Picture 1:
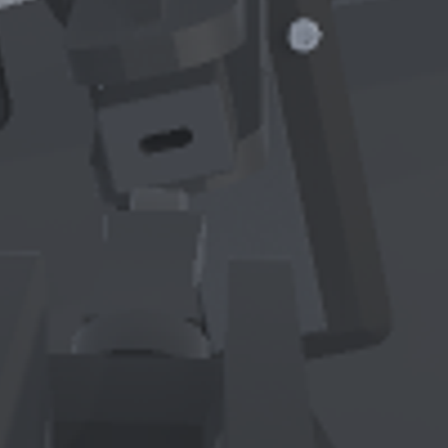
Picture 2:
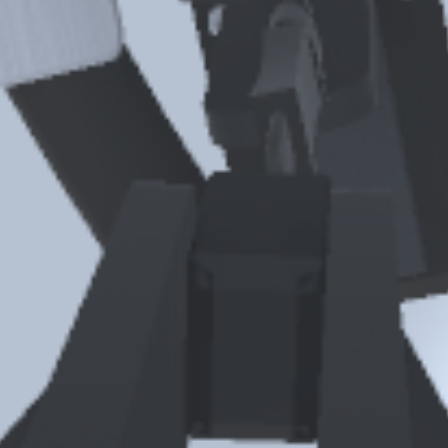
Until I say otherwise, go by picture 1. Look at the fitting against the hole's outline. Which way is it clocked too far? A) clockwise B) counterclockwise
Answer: A
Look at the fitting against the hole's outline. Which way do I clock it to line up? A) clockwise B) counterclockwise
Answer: B
